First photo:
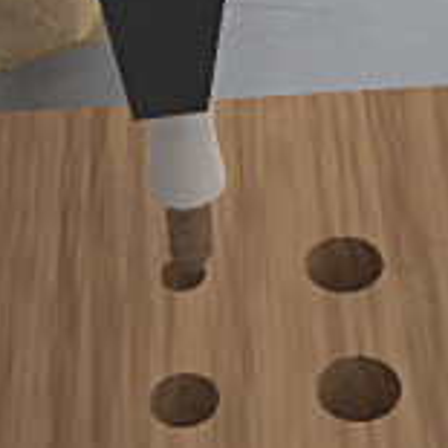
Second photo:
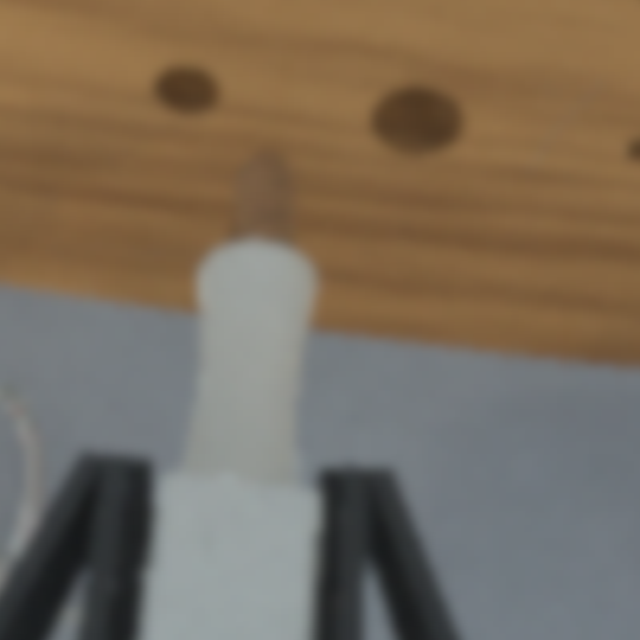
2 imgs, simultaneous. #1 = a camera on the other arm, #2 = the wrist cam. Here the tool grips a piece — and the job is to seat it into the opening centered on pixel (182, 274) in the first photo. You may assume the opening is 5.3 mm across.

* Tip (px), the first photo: [193, 263]
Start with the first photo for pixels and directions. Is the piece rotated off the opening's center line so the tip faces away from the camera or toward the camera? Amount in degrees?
Away, 1 degree
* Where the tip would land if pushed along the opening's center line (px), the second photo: [277, 88]
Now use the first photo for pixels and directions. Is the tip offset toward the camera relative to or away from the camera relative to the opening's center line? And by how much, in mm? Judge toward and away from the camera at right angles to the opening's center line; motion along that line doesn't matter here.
Toward, 7.1 mm
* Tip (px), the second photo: [268, 161]
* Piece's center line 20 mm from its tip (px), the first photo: [180, 123]
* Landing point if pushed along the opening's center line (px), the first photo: [197, 319]
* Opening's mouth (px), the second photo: [187, 90]
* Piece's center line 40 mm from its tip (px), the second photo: [225, 615]
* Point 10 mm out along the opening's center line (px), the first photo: [176, 208]
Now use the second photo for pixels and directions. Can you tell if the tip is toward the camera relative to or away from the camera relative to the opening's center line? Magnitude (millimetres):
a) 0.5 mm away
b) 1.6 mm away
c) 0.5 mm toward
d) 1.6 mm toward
d
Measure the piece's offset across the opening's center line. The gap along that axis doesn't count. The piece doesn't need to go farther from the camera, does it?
Yes, it does.
